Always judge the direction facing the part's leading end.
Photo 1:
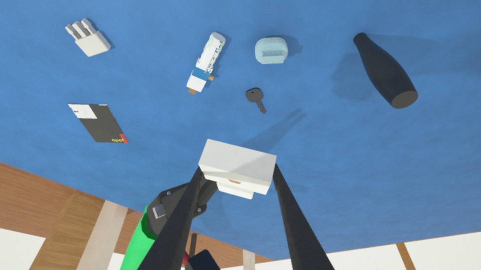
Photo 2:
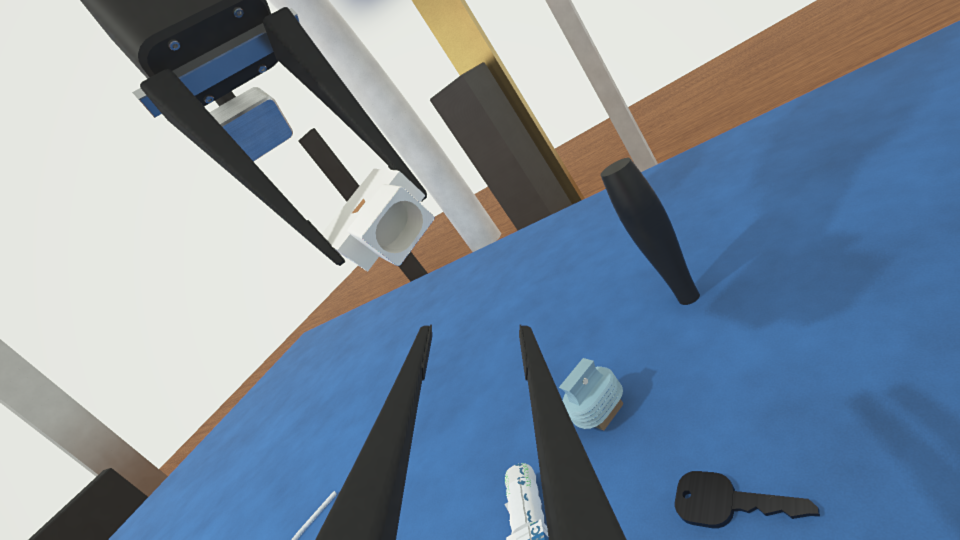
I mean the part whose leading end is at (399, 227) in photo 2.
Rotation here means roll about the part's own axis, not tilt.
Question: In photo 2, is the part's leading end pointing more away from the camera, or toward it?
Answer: Toward
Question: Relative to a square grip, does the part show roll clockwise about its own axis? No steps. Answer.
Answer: No
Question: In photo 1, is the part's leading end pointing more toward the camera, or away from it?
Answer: Away
